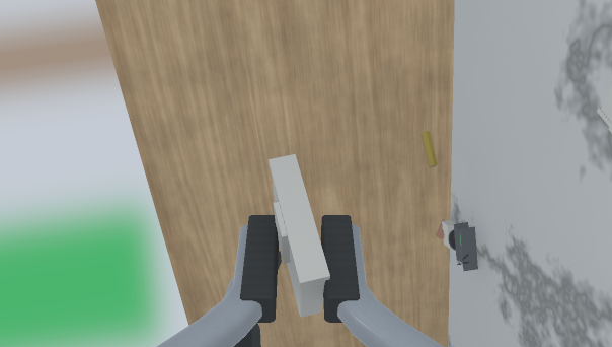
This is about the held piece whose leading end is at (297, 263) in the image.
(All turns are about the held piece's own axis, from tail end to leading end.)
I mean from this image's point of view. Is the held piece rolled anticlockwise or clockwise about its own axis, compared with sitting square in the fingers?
Anticlockwise
